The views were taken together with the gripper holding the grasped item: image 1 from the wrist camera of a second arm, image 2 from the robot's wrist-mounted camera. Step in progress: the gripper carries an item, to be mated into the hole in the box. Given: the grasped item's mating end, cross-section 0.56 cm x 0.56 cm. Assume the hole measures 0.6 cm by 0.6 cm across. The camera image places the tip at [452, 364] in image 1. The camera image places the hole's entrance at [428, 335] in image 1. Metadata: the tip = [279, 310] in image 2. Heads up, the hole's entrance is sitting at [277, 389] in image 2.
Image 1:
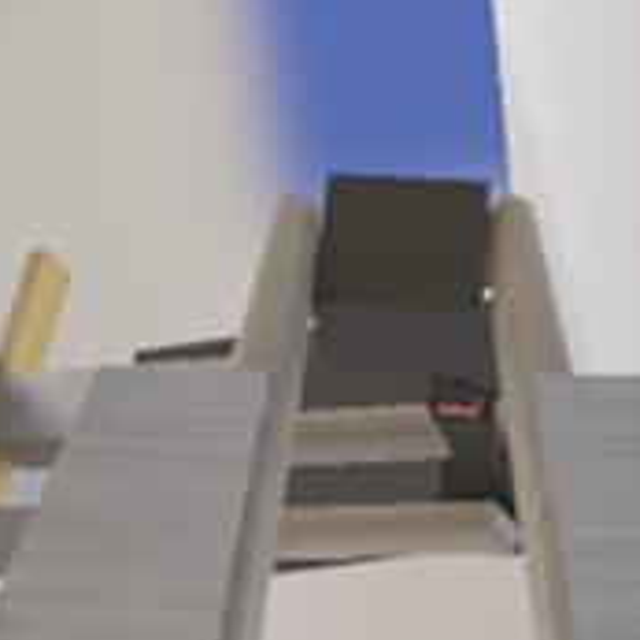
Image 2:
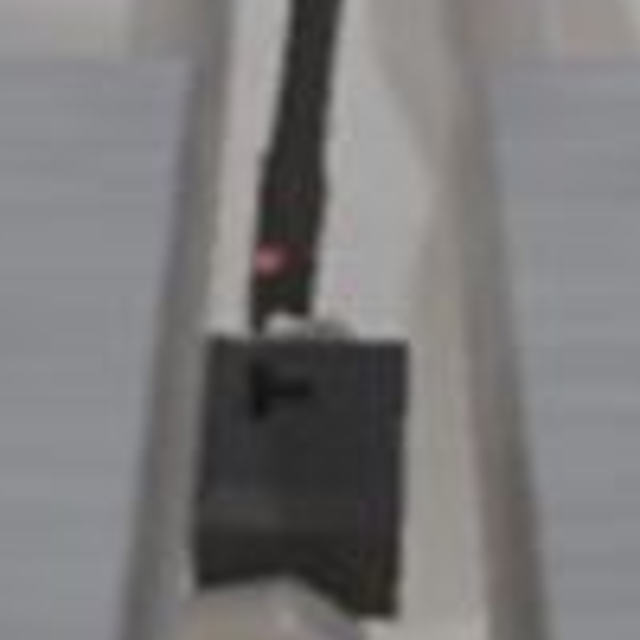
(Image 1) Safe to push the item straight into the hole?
Not yet. Tilt the item's rear end 5 degrees left and 4 degrees toward the camera, pivoting on its tip. Roll it 2 degrees clockwise, as seen from its rear end. Move the item 2.9 mm left. Then guide it straight in.
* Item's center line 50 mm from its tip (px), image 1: [482, 480]
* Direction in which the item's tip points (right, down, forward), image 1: [-0.13, -0.56, -0.82]
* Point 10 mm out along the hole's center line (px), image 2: [276, 324]
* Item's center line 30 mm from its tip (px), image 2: [307, 64]
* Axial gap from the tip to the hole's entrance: 8.0 mm
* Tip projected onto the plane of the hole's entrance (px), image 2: [280, 361]
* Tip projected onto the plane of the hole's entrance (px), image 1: [450, 336]
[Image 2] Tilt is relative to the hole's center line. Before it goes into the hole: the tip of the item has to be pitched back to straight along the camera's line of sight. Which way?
Away from the lens
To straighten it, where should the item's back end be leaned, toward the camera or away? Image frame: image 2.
It should be leaned toward the camera.
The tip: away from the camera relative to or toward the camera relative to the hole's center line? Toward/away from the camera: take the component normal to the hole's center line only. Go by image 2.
Away
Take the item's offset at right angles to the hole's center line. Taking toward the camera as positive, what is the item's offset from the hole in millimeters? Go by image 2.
-2.9 mm
